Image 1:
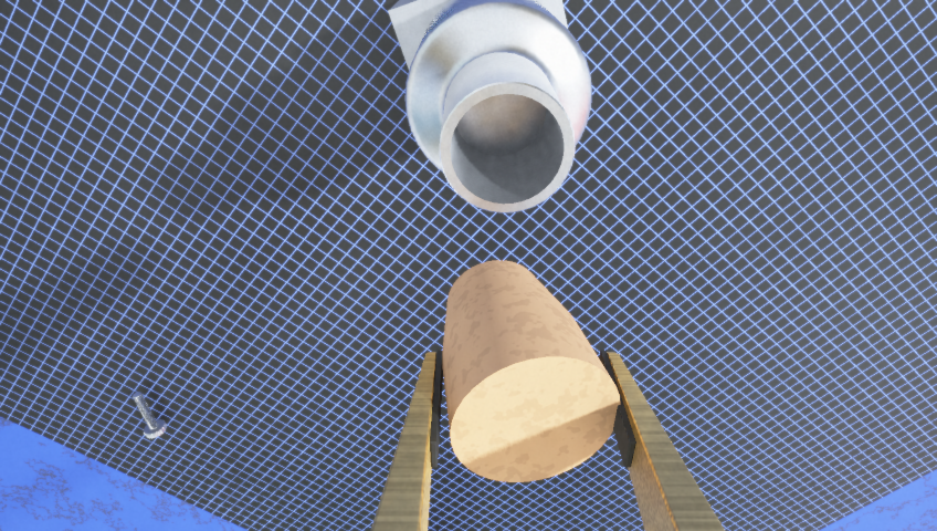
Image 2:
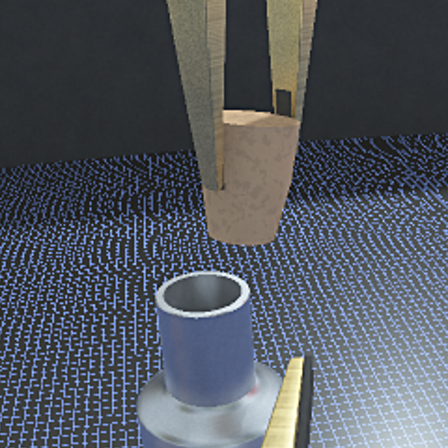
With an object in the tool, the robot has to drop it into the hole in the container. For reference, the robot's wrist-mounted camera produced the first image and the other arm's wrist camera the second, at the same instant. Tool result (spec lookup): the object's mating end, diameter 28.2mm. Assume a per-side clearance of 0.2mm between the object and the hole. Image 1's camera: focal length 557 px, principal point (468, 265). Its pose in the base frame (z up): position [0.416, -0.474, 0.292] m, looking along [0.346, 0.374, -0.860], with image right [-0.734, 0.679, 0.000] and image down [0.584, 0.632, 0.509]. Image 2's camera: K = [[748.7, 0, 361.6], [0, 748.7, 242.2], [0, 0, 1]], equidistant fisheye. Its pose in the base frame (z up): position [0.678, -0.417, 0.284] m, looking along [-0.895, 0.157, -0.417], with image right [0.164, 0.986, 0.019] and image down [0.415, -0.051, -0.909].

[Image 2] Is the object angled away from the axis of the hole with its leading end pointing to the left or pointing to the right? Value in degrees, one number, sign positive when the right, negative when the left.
-7

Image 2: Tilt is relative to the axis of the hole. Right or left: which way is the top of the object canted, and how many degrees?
Right, 7 degrees

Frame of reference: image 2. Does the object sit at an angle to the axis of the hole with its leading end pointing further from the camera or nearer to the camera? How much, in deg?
6 degrees nearer

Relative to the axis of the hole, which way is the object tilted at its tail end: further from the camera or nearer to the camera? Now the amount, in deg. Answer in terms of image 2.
6 degrees further

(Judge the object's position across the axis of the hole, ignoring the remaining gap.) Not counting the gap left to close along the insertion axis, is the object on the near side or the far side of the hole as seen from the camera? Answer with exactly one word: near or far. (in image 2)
near

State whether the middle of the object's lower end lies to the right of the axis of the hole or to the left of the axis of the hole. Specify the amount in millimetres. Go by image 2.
14.6 mm right

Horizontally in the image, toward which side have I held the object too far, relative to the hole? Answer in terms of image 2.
The right.
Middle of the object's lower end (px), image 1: (493, 300)
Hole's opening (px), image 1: (507, 151)
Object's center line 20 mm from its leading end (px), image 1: (513, 358)
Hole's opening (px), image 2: (202, 292)
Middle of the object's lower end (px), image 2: (241, 234)
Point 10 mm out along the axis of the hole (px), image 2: (200, 267)
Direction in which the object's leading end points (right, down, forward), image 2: [-0.12, 0.95, 0.30]
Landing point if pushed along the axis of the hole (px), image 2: (246, 317)
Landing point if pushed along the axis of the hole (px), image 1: (489, 238)

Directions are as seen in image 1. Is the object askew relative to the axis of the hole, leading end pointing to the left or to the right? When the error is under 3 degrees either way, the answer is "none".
Left

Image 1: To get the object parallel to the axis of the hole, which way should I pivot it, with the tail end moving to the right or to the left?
Left
